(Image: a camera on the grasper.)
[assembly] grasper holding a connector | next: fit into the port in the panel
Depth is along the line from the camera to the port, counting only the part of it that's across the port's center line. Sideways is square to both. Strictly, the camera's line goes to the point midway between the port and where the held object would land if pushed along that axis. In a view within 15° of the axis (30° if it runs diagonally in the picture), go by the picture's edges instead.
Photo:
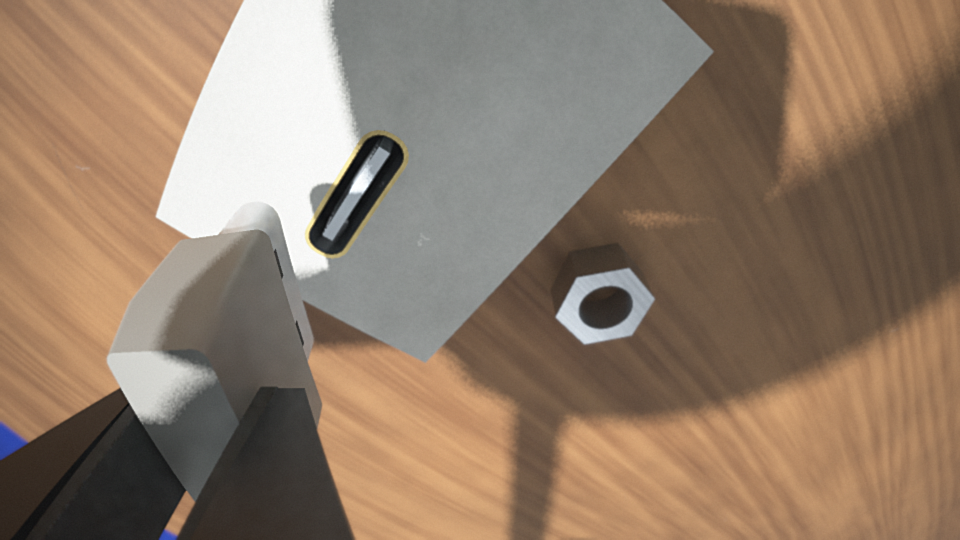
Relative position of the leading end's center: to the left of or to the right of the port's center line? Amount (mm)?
Left, 5.0 mm

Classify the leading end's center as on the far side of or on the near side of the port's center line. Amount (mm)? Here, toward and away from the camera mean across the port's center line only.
Far side, 5.9 mm

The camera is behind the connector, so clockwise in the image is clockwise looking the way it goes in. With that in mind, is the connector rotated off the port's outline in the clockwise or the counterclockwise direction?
It's rotated off in the counterclockwise direction.

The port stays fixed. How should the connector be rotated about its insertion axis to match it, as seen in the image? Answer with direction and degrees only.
clockwise 39.9 degrees

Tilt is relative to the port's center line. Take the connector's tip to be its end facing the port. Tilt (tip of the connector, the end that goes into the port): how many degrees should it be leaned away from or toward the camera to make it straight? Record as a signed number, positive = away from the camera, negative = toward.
-6.2°

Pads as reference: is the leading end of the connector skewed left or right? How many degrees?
Left, 3.9°

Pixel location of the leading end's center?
[275, 282]

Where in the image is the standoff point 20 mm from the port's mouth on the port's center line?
[321, 276]

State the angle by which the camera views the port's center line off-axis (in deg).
30.2°

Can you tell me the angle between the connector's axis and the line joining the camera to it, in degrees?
35.7°

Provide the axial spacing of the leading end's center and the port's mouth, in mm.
17.8 mm

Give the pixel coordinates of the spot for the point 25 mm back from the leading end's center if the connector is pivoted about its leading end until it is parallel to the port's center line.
[207, 439]

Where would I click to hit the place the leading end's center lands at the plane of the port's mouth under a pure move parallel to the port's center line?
[309, 214]

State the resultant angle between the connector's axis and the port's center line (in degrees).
6.2°
